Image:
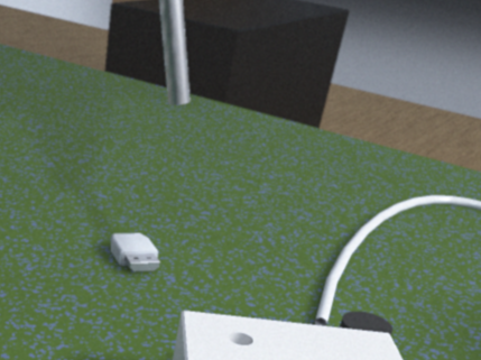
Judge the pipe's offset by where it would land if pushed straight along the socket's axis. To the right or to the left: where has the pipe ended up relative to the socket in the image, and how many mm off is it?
To the left, 32.1 mm
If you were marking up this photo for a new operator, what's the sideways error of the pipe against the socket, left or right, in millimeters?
Left, 32.1 mm
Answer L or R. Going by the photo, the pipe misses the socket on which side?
L
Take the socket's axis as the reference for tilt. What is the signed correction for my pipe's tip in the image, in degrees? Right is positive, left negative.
-14.0°
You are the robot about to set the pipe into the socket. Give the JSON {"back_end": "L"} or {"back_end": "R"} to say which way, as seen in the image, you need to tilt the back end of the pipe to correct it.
{"back_end": "R"}
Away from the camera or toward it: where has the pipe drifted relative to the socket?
Away from it
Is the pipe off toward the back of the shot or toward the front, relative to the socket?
Toward the back
